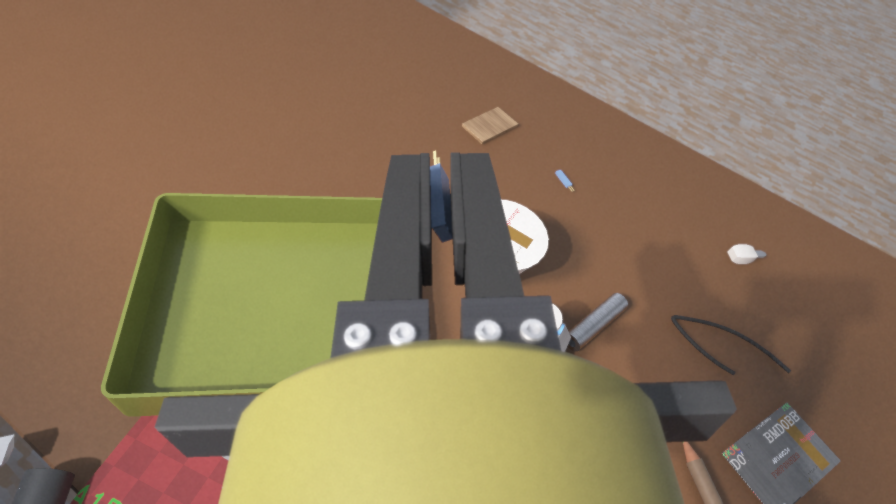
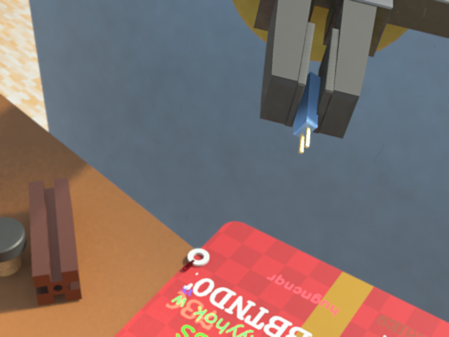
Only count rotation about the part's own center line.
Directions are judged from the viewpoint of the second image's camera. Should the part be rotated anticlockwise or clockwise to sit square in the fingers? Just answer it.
anticlockwise
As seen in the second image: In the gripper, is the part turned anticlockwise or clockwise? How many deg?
clockwise, 22.4 deg
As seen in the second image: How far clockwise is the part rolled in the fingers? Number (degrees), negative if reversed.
22.4
